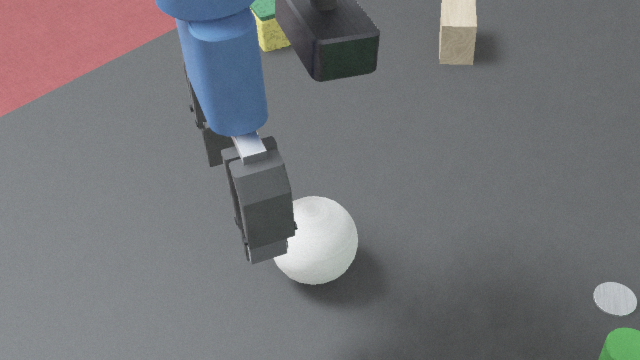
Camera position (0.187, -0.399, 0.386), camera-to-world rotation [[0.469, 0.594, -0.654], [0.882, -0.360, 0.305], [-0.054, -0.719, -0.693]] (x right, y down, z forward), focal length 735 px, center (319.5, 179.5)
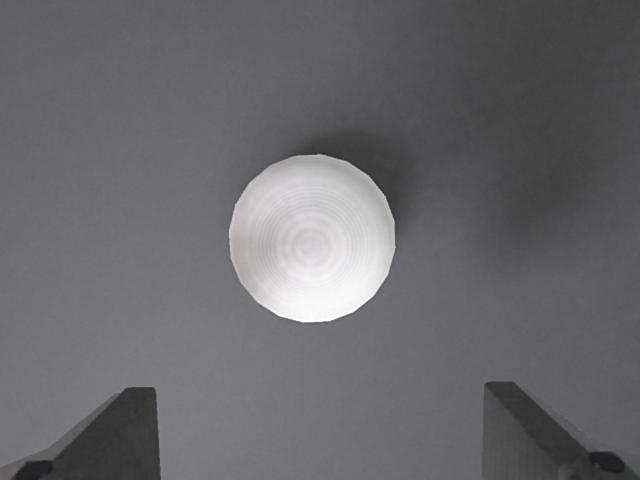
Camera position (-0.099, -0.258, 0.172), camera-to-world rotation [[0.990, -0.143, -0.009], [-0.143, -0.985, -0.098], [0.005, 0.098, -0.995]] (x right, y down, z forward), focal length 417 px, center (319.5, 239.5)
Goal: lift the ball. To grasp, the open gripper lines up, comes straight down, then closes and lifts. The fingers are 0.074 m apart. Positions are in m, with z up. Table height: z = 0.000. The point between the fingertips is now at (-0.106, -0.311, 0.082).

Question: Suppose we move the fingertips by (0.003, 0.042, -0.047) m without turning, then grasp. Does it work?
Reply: Yes

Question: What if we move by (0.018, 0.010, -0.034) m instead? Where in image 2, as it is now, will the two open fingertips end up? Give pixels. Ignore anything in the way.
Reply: (252, 336) and (492, 332)

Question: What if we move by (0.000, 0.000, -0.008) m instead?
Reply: (171, 416) and (469, 411)
